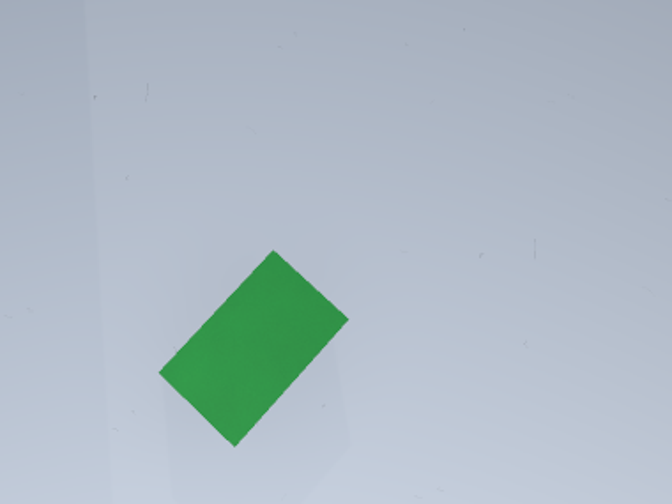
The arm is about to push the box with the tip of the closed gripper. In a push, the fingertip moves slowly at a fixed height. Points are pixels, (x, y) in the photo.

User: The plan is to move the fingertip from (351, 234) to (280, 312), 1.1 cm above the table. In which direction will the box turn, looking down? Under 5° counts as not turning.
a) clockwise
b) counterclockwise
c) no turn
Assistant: c
